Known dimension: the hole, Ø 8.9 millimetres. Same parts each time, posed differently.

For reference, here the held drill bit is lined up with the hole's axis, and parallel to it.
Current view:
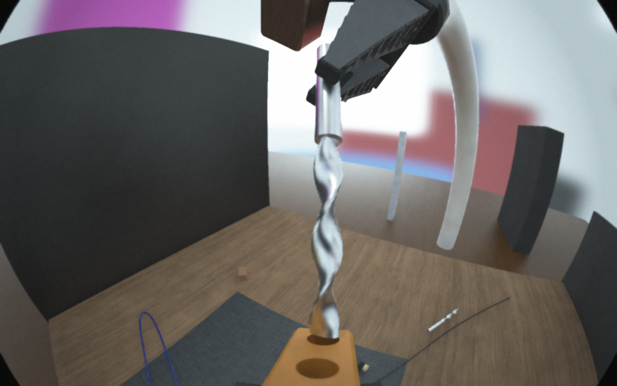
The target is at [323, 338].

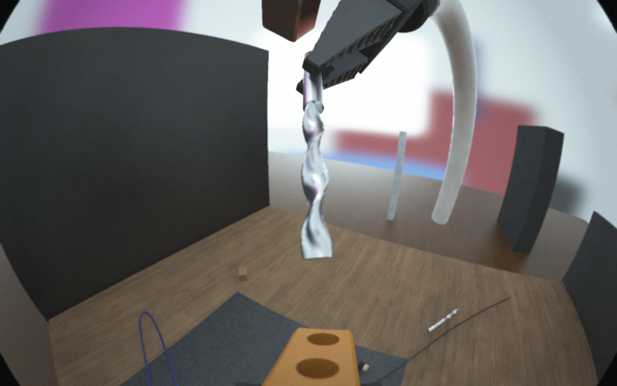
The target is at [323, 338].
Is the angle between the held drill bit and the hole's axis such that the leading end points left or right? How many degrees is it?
Right, 2.8°

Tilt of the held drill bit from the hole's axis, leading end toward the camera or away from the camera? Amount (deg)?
Toward, 11.6°
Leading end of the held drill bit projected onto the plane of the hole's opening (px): [313, 338]

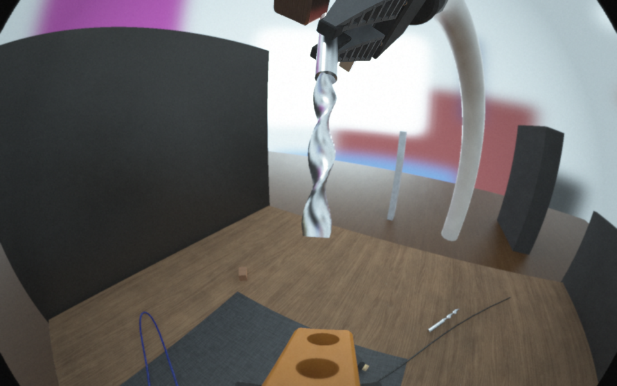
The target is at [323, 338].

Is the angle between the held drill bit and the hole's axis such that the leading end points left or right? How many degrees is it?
Left, 2.7°

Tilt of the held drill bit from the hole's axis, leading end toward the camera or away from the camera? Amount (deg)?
Away, 2.0°
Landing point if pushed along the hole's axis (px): [312, 334]

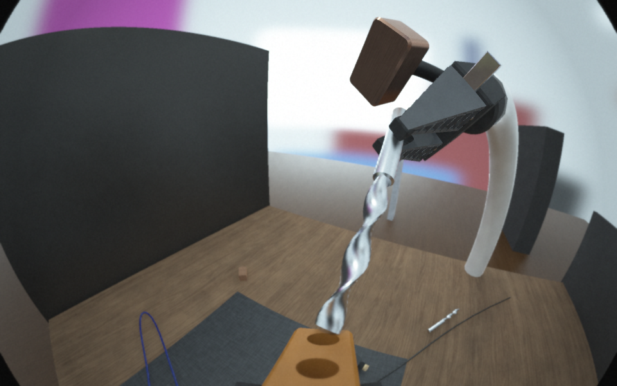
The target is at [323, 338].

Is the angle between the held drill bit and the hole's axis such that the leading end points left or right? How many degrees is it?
Left, 21.2°

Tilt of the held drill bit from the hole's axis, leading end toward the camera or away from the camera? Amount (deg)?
Toward, 15.7°
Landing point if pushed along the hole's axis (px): [326, 332]

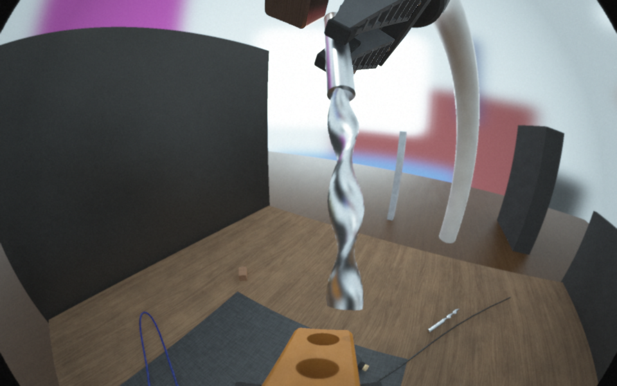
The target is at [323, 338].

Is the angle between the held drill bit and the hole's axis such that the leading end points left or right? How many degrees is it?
Right, 0.6°

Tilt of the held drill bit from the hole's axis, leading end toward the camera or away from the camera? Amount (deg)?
Away, 0.6°
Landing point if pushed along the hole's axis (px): [341, 352]

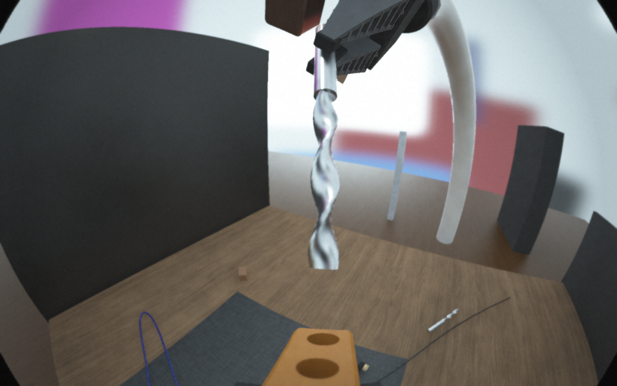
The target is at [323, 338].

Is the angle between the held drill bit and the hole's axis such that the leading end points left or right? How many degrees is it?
0.0°

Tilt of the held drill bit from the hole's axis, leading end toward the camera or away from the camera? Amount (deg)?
0.0°
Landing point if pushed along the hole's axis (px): [320, 336]

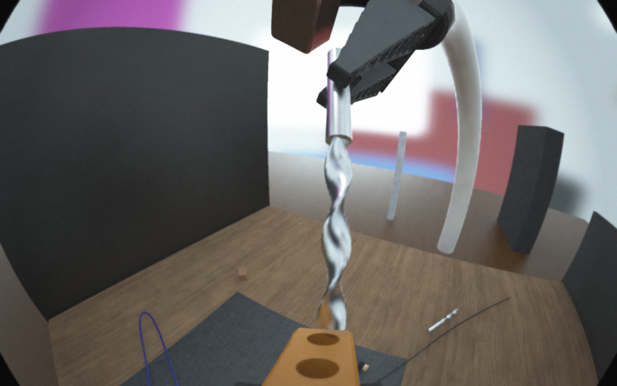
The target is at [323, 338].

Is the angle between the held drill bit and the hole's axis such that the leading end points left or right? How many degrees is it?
Left, 1.3°

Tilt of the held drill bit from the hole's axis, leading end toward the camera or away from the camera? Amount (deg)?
Toward, 0.6°
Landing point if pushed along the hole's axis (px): [330, 335]

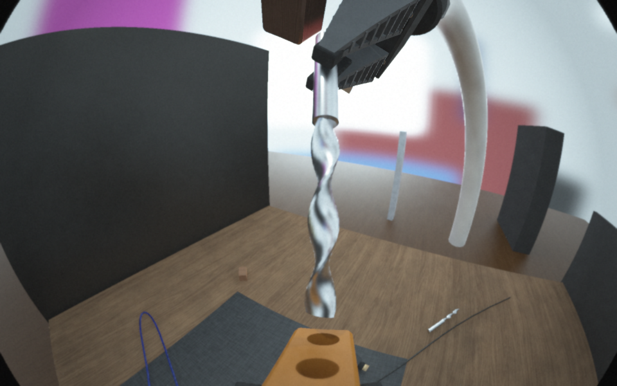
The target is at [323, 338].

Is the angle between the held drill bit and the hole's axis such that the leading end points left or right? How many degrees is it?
Left, 0.4°

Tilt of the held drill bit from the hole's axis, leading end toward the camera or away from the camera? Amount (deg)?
Away, 1.4°
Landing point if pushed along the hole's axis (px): [318, 338]
